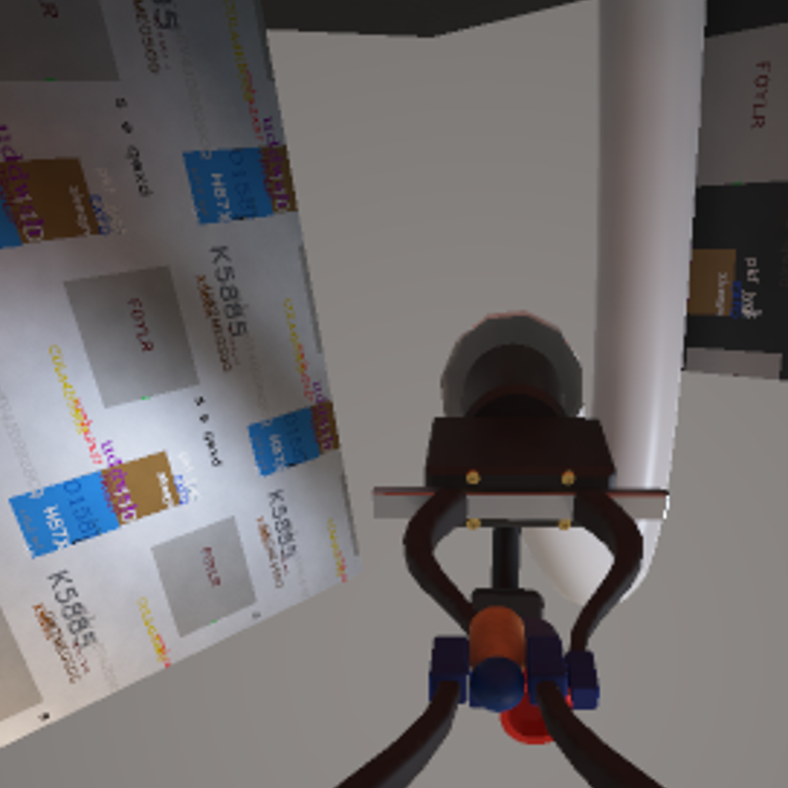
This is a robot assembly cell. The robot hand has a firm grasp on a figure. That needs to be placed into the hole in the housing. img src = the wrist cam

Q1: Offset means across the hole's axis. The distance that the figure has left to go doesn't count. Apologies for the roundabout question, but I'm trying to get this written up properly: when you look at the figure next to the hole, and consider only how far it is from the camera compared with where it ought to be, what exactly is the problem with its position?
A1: It's too close to the camera
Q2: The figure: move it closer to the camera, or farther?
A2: Farther
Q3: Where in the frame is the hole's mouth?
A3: (536, 714)
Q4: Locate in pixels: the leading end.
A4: (496, 630)
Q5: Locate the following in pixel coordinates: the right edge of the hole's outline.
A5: (564, 712)
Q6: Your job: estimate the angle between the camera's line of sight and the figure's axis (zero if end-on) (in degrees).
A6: 26 deg
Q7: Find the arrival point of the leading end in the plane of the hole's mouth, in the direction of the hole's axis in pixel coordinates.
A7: (496, 625)
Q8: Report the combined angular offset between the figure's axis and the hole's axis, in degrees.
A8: 0 deg
